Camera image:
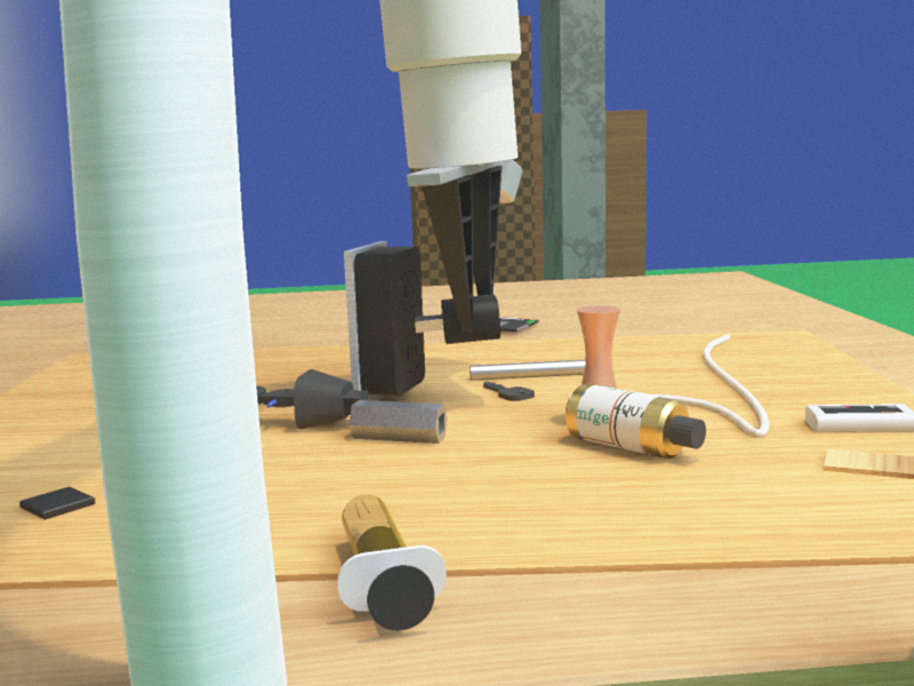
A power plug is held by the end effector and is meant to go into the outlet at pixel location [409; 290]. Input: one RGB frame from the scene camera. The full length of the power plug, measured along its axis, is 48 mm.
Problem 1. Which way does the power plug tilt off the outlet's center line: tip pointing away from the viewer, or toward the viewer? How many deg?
Toward, 22 degrees
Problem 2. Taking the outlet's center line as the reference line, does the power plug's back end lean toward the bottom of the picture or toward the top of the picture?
Up
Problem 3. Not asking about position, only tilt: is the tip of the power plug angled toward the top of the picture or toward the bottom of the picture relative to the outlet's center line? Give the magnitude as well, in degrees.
Down, 7 degrees
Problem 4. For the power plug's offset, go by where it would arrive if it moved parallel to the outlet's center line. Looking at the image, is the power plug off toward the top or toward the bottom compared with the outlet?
It's off toward the bottom of the image.
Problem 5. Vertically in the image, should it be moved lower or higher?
Higher
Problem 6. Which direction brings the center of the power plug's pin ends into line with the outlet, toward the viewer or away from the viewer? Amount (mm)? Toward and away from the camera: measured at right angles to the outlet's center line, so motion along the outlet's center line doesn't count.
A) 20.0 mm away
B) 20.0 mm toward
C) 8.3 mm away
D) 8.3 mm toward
C
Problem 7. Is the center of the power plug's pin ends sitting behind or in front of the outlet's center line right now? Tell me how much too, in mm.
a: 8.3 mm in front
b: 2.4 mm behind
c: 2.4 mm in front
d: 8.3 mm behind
a
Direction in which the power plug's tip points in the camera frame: [-0.99, 0.10, -0.03]
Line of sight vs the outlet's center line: 67 degrees
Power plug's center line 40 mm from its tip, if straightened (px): (481, 327)
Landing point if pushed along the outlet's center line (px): (402, 324)
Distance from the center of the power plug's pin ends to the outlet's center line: 21.3 mm
